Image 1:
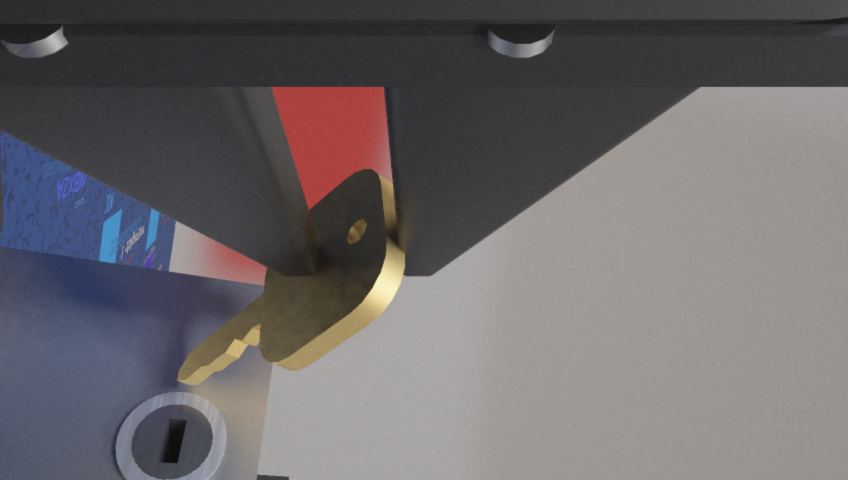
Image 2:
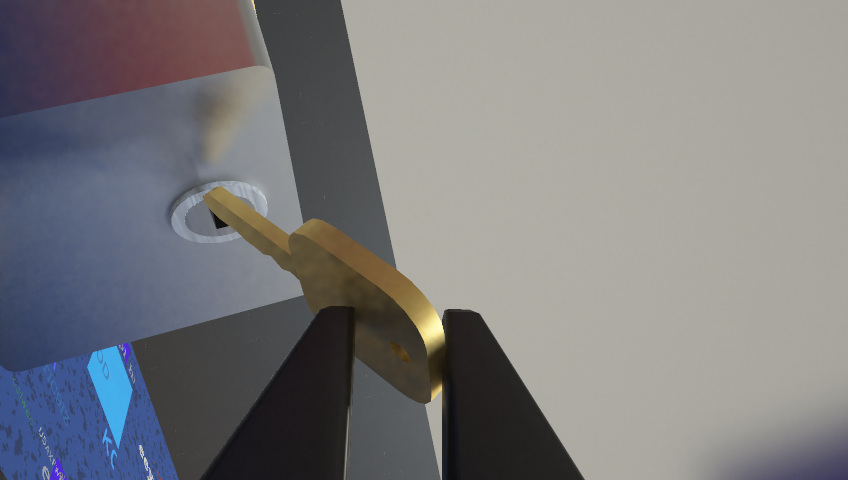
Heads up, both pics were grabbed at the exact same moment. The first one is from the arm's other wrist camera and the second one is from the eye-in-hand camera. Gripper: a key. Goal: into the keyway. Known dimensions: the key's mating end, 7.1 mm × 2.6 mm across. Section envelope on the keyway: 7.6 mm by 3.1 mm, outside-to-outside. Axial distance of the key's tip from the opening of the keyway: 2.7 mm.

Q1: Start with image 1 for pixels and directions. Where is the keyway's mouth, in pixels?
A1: (173, 440)

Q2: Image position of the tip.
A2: (184, 377)

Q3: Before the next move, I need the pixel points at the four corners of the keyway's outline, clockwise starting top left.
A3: (168, 418), (187, 420), (177, 463), (158, 462)

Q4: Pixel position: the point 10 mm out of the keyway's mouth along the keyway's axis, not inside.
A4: (172, 421)

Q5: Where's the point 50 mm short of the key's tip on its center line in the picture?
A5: (379, 226)

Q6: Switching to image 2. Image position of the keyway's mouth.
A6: (220, 216)

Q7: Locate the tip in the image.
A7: (209, 196)

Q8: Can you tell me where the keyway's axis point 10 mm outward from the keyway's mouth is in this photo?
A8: (230, 260)

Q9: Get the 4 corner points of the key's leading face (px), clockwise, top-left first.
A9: (202, 196), (214, 187), (217, 196), (205, 204)

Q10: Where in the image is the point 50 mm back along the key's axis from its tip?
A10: (423, 355)

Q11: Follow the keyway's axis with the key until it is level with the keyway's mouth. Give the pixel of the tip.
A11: (207, 184)

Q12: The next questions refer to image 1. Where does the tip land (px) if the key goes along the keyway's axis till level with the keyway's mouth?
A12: (184, 383)

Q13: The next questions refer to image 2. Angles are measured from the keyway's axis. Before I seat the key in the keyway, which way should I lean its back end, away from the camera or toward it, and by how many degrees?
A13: Away from the camera, by 14.0 degrees.

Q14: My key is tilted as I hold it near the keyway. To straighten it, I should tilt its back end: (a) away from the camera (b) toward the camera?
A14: a

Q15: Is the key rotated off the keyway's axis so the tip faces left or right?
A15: left

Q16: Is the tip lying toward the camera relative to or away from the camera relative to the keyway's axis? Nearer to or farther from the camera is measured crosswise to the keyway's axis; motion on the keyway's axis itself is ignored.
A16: toward

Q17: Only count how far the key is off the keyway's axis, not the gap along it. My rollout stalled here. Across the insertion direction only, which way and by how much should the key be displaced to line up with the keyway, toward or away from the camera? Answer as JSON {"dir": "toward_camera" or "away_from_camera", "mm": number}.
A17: {"dir": "away_from_camera", "mm": 10.4}

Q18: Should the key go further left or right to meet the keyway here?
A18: right
